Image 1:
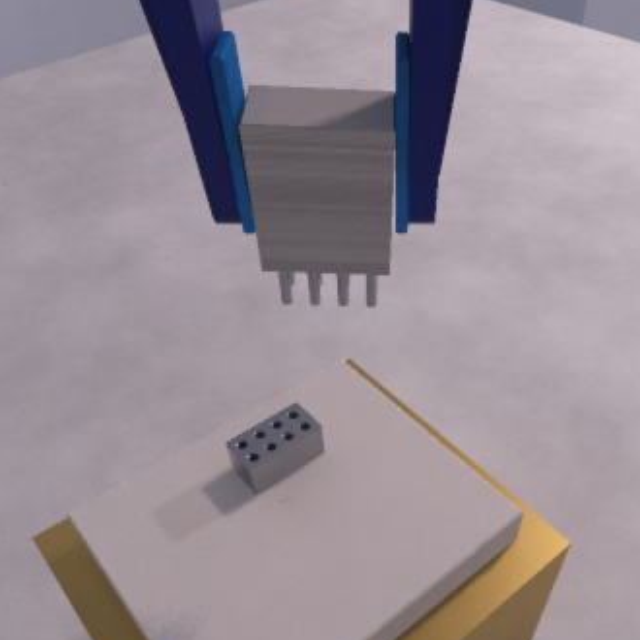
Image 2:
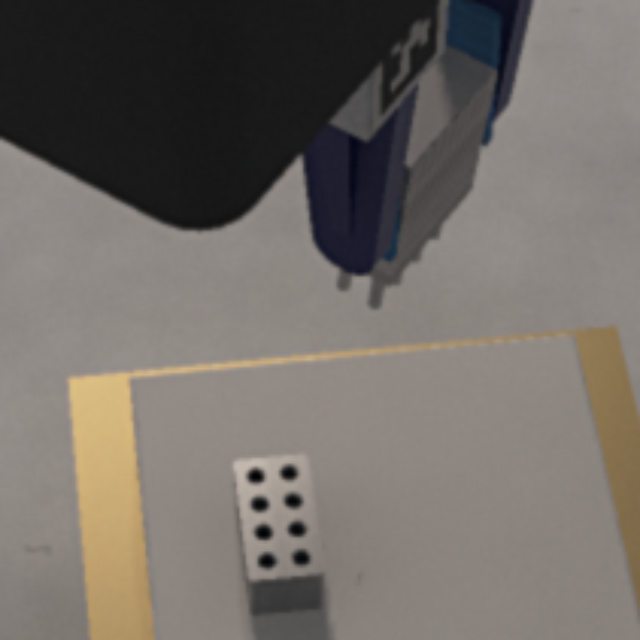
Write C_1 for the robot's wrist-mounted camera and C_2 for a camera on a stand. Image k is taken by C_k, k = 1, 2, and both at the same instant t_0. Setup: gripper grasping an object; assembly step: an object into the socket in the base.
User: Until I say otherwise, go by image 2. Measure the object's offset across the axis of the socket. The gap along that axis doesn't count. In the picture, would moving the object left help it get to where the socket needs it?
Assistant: Yes

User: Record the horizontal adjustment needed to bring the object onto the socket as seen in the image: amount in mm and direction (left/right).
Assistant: 15 mm left

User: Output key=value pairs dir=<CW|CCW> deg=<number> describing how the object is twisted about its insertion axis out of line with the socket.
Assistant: dir=CW deg=41

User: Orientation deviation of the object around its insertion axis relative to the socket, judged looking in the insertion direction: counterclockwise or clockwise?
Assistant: clockwise

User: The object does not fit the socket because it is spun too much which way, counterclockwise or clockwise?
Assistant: clockwise

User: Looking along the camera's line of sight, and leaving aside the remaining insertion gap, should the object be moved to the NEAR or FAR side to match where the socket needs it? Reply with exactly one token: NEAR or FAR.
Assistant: NEAR

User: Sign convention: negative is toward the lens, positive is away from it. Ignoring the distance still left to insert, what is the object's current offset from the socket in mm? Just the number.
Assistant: 12

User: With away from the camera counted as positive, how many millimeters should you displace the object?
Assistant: -12 mm

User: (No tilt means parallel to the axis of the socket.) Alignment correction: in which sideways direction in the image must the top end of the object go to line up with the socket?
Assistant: Left
